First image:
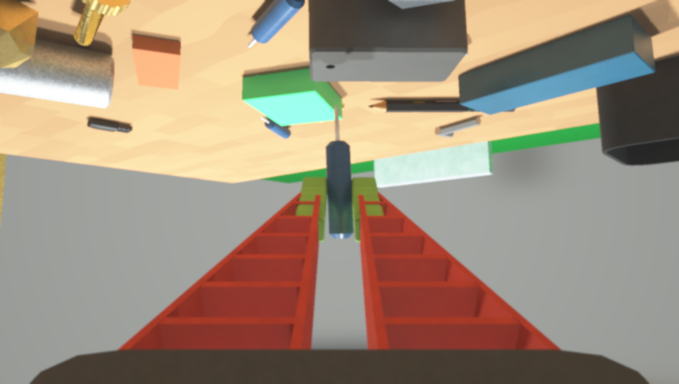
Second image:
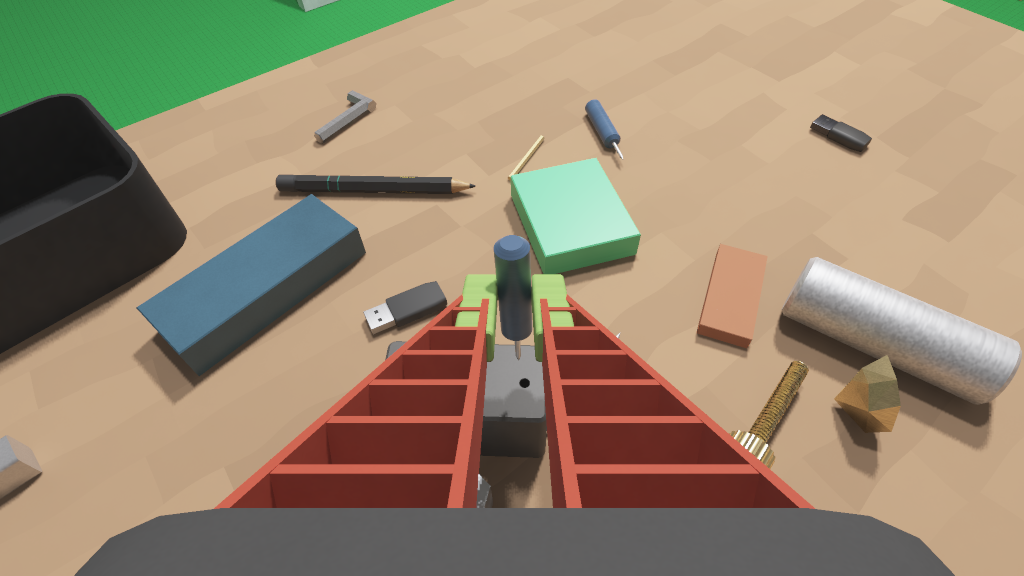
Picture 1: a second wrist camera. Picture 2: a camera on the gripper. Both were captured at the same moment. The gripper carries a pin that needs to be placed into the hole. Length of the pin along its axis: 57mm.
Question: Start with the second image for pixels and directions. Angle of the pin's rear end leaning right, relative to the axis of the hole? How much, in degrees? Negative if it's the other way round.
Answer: -1.3

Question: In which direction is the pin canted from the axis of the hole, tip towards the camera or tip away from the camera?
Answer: towards

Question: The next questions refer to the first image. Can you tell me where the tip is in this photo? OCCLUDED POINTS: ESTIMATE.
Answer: (336, 104)

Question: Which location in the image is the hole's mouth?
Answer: (330, 66)

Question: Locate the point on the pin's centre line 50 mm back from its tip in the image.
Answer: (340, 221)

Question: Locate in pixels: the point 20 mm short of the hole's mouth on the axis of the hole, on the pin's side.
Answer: (331, 111)

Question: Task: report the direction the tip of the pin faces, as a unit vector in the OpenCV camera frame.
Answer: [-0.04, -1.00, 0.03]

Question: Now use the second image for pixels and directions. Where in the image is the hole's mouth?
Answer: (524, 383)

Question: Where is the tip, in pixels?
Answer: (518, 360)

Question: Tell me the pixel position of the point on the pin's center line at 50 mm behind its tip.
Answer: (512, 260)

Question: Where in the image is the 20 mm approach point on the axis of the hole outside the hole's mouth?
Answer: (524, 356)

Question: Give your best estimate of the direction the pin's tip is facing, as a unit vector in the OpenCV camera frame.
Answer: [0.04, 0.68, 0.73]

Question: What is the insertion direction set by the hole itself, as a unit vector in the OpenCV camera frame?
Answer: [0.02, 0.60, 0.80]

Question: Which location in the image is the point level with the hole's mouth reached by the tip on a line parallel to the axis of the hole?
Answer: (519, 382)

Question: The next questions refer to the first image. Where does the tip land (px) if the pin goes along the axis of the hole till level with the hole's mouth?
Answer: (335, 67)
